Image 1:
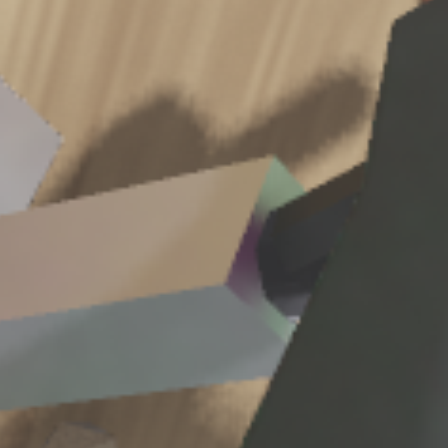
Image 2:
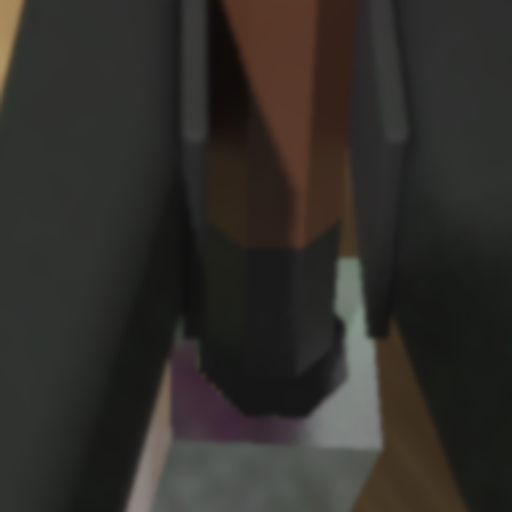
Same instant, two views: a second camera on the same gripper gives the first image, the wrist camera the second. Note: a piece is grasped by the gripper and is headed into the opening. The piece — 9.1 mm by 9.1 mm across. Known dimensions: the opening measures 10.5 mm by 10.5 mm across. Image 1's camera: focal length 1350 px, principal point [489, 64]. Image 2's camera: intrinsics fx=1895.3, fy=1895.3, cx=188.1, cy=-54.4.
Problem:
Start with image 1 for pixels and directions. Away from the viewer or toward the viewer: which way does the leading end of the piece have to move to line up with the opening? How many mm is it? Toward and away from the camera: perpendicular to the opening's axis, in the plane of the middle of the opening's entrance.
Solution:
0.1 mm toward
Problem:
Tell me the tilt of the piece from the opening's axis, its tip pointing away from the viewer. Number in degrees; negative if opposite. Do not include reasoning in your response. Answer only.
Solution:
-4
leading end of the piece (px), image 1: [306, 250]
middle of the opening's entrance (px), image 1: [295, 263]
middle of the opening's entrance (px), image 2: [272, 346]
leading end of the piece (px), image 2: [266, 326]
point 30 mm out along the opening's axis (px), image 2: [356, 119]
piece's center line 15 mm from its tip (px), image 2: [272, 176]
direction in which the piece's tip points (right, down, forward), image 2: [0.00, 0.78, 0.62]
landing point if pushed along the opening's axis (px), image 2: [263, 335]
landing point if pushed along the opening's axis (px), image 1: [293, 252]
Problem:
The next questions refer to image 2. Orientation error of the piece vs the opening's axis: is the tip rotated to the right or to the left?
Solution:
right
